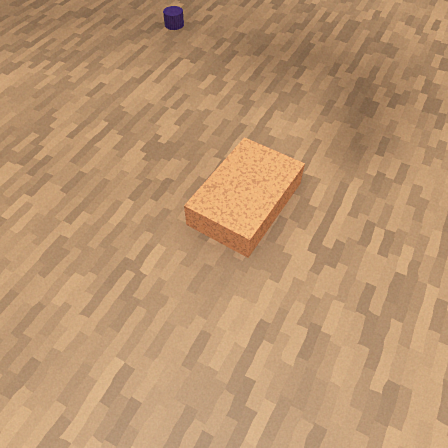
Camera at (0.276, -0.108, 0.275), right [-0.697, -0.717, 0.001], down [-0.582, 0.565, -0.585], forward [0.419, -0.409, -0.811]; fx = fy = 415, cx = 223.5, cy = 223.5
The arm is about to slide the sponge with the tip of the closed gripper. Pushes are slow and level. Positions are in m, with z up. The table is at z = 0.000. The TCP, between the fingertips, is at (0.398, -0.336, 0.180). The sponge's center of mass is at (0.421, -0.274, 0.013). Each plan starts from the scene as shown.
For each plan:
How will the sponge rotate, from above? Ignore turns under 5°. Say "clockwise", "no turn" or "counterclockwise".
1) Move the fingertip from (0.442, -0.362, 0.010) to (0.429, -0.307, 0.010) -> no turn
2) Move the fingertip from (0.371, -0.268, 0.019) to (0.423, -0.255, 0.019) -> clockwise
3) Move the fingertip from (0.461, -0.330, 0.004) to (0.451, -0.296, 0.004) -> counterclockwise
